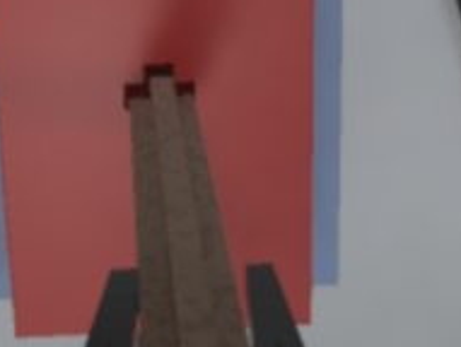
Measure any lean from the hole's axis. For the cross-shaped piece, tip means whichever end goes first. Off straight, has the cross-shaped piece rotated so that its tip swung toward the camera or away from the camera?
Away from the camera
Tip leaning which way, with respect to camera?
Away from the camera.
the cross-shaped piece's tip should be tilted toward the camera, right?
yes
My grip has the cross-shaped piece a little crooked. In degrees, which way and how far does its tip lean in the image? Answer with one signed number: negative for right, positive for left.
5°
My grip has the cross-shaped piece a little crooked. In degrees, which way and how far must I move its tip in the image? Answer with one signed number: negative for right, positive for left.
-5°
